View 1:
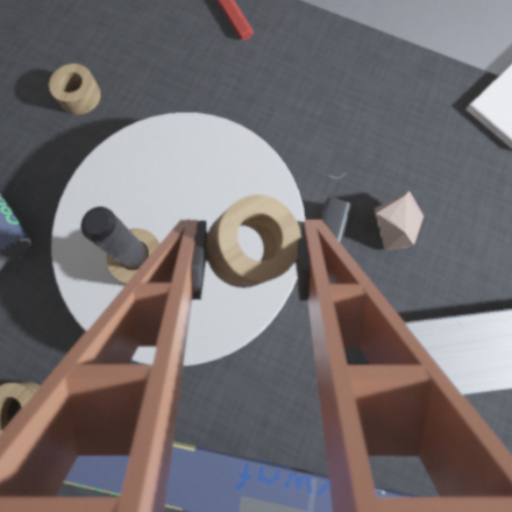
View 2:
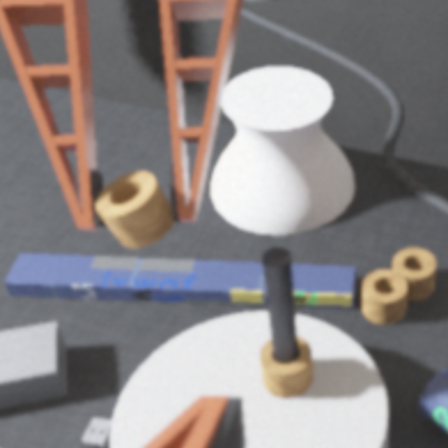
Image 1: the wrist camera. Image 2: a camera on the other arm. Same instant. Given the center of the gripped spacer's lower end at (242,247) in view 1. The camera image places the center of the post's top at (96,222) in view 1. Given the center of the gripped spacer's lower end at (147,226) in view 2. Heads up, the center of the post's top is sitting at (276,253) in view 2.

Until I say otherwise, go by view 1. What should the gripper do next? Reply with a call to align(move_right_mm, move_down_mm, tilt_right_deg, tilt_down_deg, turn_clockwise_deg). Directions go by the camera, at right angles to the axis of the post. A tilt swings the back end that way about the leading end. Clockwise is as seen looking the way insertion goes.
align(-39.7, -8.5, -17, 0, 0)
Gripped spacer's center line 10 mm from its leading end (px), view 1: (254,240)
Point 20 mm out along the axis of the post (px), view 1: (75,202)
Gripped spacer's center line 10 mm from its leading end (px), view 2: (133,204)
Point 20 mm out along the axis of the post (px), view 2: (271,208)
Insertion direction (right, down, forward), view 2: [-0.07, 0.74, 0.67]
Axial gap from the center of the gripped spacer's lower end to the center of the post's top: 9.3 mm
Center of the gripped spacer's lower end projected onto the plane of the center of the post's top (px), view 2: (152,247)
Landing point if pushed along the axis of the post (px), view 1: (242,254)
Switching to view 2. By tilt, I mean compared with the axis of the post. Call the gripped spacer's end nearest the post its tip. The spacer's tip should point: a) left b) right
a
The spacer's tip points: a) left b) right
b
